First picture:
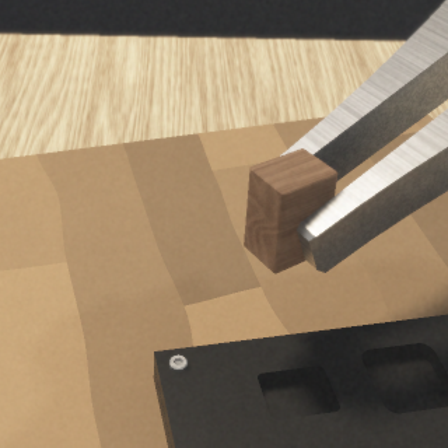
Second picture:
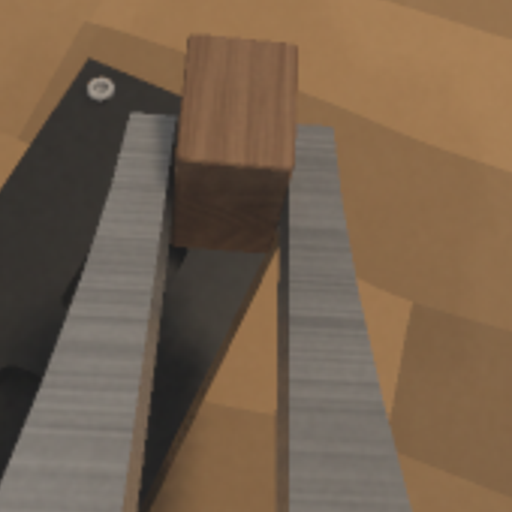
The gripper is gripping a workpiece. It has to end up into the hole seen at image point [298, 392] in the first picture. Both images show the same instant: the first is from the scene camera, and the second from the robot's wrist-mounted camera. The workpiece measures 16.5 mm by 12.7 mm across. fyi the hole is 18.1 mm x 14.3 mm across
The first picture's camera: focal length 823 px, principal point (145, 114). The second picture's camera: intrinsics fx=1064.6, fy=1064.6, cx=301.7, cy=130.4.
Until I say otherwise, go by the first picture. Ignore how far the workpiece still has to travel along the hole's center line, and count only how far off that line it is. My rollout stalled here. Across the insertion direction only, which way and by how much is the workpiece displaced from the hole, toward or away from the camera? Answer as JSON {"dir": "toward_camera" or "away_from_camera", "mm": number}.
{"dir": "away_from_camera", "mm": 12.5}

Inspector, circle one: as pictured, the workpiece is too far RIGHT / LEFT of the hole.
Left

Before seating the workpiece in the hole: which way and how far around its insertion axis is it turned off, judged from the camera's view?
counterclockwise 22°

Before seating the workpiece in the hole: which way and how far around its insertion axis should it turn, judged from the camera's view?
clockwise 22°

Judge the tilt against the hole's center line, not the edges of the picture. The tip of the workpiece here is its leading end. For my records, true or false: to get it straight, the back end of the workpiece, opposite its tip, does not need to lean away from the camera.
True
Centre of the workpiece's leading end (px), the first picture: (284, 248)
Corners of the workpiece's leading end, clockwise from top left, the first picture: (242, 245), (294, 223), (328, 251), (274, 275)
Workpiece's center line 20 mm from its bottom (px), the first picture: (292, 181)
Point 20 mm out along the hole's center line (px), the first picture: (307, 338)
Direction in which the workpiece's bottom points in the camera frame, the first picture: [0.00, 0.86, 0.51]
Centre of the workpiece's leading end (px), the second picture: (224, 192)
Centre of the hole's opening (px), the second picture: (125, 274)
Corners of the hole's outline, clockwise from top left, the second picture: (113, 210), (192, 245), (139, 342), (56, 304)
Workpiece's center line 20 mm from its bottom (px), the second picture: (237, 113)
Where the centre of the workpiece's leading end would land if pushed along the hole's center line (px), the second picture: (217, 298)
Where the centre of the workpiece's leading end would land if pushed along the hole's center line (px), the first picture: (271, 347)
